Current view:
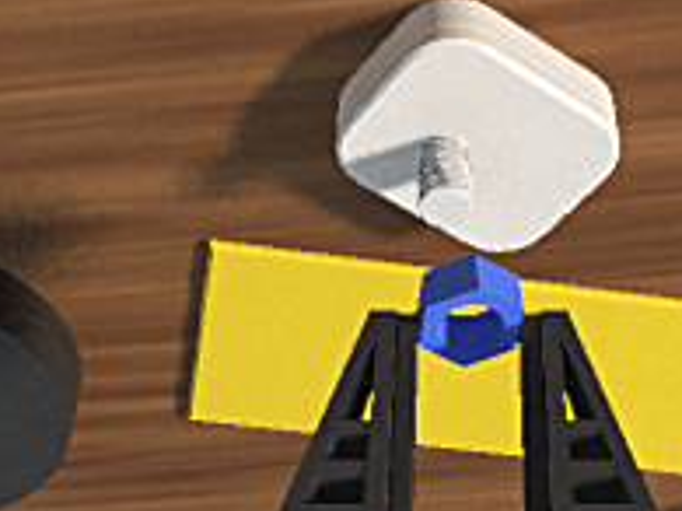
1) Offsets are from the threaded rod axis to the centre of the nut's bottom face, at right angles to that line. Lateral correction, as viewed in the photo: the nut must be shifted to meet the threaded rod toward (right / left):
Left
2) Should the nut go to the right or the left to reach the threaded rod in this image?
The left
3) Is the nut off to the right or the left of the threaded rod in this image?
The right
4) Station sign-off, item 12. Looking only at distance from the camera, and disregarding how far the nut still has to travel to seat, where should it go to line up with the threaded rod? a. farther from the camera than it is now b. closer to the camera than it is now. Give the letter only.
a
